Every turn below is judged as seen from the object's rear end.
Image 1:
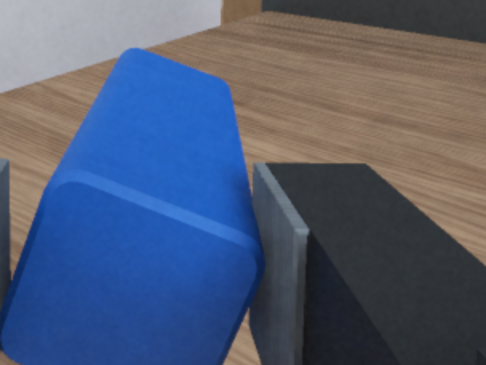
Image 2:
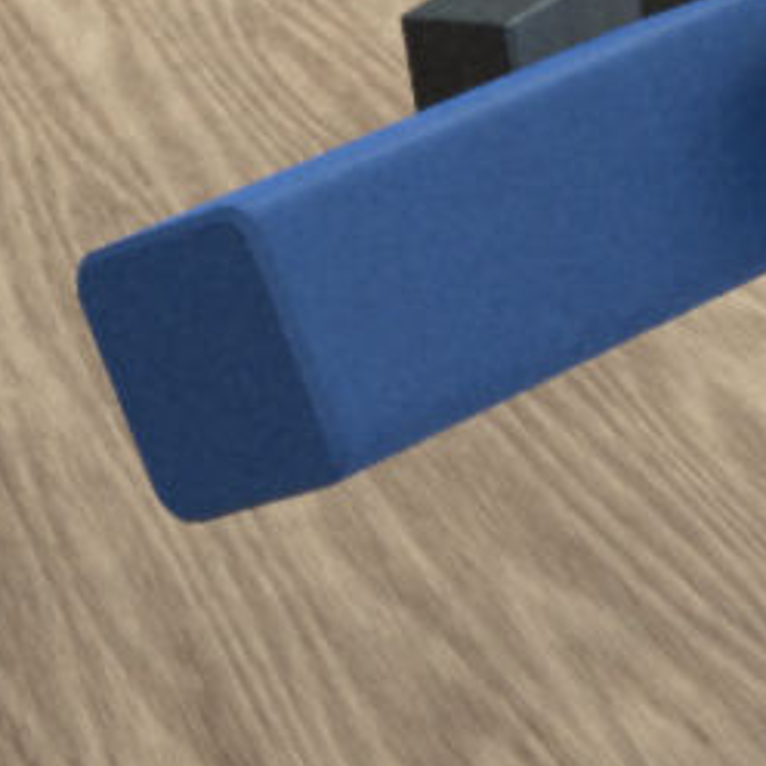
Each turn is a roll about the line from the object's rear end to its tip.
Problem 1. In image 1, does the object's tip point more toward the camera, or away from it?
Away
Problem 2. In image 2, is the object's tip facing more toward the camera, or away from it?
Toward
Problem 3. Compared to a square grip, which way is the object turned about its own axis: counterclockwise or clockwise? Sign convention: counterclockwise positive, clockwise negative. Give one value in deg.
-19.6
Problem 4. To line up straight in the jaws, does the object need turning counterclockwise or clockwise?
Counterclockwise
